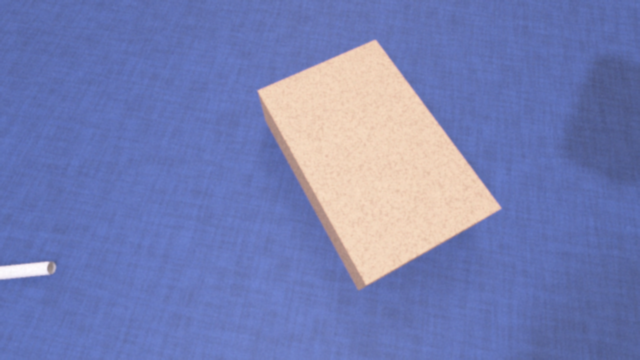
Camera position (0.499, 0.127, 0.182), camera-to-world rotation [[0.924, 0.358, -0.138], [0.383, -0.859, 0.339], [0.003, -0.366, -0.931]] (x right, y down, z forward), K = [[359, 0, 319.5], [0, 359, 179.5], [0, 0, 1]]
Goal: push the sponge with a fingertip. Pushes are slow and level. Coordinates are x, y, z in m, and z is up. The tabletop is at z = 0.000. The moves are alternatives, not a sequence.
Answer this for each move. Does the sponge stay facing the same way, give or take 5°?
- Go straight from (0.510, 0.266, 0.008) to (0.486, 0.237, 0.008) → No.
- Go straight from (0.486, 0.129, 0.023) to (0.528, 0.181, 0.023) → No.
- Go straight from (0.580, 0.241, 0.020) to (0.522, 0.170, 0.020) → No.
